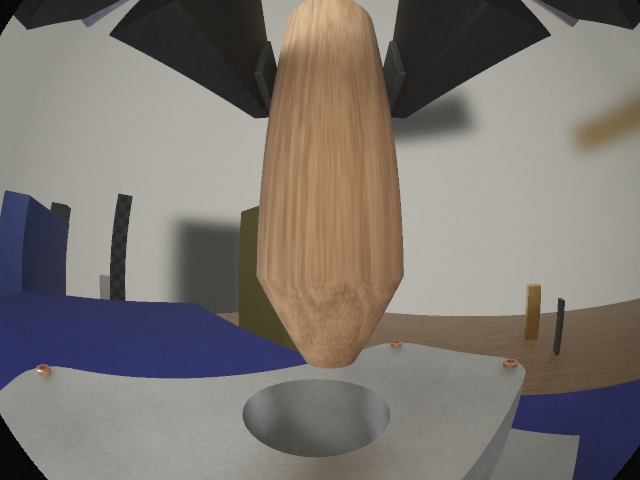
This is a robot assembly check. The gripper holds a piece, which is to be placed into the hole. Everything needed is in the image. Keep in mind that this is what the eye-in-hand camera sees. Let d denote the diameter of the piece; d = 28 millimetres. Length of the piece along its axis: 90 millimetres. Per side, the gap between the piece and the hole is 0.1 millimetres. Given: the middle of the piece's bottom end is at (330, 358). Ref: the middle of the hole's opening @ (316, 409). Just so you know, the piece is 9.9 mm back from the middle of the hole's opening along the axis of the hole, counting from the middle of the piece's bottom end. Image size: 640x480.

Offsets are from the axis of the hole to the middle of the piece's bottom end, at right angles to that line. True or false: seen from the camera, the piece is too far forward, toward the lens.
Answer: False
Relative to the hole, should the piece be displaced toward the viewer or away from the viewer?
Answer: Toward the viewer
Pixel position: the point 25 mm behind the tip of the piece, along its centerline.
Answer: (330, 235)
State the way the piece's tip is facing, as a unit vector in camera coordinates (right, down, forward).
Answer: [0.00, 0.98, -0.18]
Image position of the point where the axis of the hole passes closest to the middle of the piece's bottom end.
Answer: (315, 367)
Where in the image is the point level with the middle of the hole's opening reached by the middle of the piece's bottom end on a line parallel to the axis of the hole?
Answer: (330, 398)
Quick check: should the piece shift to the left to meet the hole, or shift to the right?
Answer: It should shift to the left.
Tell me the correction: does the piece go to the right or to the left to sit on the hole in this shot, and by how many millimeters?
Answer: To the left, 3 millimeters
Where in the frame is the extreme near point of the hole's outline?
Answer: (314, 457)
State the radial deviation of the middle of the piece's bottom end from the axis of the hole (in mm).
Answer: 5
